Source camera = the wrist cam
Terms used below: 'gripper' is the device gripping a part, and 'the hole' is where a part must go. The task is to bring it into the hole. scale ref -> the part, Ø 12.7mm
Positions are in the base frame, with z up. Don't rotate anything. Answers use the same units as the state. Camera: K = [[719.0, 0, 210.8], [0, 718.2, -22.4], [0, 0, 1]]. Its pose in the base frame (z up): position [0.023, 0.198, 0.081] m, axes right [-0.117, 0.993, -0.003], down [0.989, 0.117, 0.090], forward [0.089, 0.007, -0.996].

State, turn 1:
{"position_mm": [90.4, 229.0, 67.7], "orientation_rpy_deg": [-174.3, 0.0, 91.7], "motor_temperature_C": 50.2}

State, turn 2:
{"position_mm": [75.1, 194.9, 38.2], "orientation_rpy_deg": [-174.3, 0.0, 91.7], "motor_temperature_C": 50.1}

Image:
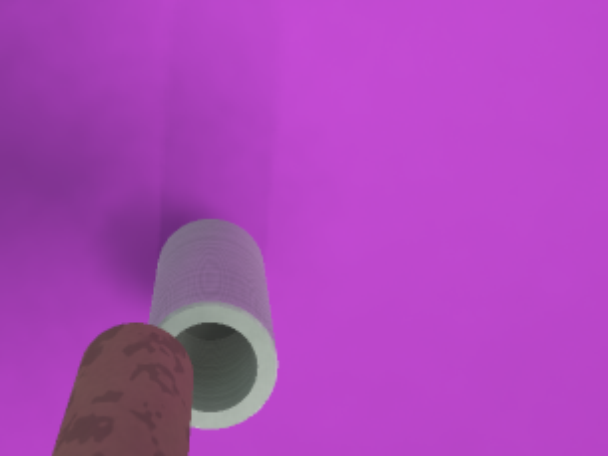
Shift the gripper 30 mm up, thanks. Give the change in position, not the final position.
[0.0, 0.0, 30.0]

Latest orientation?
[-174.3, 0.0, 91.7]

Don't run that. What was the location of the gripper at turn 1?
[90.4, 229.0, 67.7]
